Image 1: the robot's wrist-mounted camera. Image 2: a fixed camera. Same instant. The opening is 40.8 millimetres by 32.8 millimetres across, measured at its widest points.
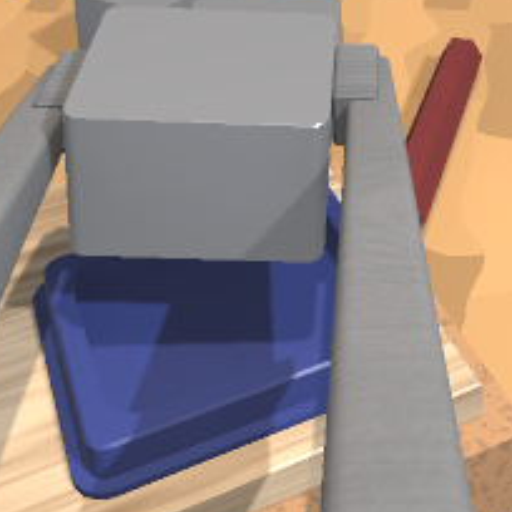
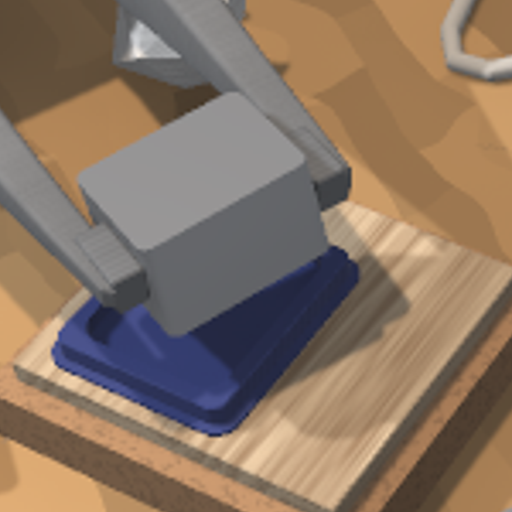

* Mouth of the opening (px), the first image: (225, 291)
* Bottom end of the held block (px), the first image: (209, 190)
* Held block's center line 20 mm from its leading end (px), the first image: (209, 78)
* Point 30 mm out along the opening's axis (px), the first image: (214, 114)
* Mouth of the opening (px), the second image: (204, 294)
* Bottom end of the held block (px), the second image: (218, 255)
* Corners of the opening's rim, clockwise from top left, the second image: (196, 202), (330, 257), (213, 394), (75, 332)
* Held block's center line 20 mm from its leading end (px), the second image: (194, 179)
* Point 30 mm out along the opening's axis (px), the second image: (183, 185)
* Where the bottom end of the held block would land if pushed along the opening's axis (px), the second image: (227, 304)
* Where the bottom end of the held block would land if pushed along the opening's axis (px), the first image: (214, 268)
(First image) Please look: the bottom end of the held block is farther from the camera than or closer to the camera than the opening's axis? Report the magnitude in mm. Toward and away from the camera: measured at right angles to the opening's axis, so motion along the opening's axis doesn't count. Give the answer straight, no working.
Farther, 5.4 mm
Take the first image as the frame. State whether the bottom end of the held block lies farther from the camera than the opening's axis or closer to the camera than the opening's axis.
Farther
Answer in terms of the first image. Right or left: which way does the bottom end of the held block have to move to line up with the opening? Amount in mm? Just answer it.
Right, 1.4 mm
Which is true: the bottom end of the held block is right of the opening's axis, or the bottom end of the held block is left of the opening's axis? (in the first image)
Left
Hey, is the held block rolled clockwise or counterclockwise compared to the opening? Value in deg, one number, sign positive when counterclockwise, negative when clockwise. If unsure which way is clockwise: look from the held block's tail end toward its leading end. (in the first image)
-25
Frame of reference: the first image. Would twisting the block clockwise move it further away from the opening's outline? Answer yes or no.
Yes
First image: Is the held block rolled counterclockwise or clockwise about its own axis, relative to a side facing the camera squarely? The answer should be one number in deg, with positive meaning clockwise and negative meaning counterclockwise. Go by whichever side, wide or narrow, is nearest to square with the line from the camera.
8
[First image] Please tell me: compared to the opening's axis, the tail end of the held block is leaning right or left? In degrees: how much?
Right, 3°
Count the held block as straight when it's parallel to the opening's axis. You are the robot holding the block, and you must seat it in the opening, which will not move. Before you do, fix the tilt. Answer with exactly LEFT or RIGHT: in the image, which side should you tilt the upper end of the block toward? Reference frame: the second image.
RIGHT
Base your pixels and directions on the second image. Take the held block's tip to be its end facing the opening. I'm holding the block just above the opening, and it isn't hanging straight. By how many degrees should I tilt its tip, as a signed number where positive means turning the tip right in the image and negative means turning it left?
-6°
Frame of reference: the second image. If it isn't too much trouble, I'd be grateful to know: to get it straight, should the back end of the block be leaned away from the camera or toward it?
Toward
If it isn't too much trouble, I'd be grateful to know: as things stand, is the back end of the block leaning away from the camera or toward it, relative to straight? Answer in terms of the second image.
Away
